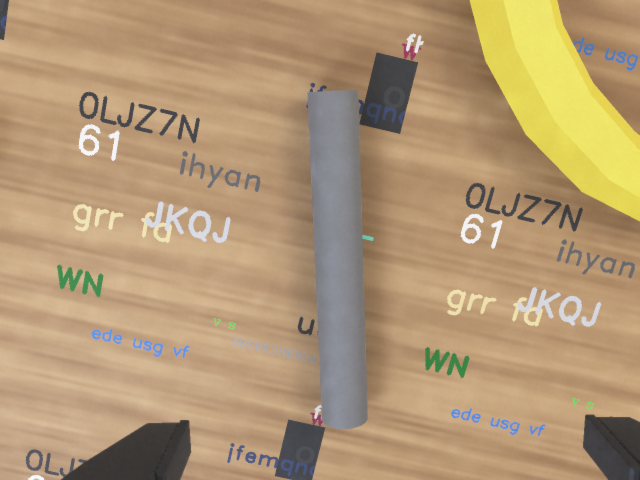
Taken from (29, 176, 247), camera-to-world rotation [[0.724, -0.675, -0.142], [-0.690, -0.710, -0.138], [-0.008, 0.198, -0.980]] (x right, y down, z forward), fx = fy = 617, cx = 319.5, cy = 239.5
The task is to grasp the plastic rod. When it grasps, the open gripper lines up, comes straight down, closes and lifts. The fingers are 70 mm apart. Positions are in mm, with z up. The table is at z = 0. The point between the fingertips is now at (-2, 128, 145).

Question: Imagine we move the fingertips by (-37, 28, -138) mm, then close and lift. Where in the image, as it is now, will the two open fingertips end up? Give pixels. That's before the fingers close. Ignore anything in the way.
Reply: (150, 272) and (325, 269)

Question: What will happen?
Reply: A finger hits the plastic rod on the way in.

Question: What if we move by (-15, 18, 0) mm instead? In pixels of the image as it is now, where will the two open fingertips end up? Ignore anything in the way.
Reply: (56, 421) and (448, 416)

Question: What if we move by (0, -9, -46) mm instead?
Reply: (255, 368) and (531, 364)

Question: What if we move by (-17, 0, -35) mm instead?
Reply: (173, 405) and (466, 401)
